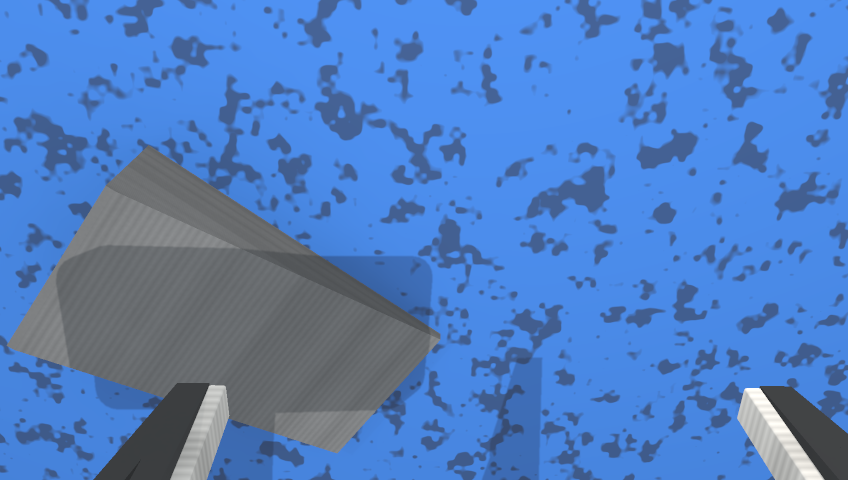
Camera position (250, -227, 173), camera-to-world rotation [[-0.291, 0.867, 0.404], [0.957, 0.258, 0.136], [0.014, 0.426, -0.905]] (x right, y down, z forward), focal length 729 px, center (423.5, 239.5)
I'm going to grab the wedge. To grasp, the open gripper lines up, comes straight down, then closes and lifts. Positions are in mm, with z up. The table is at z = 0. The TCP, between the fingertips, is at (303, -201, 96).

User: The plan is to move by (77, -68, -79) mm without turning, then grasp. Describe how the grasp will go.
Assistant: It slips out of the fingers as they lift.

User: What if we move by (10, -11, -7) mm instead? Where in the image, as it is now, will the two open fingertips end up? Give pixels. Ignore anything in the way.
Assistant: (153, 403) and (620, 405)

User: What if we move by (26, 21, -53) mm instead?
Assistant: (362, 360) and (671, 362)

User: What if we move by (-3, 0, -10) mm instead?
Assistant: (249, 334) and (720, 337)

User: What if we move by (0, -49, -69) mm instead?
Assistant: (69, 135) and (392, 139)
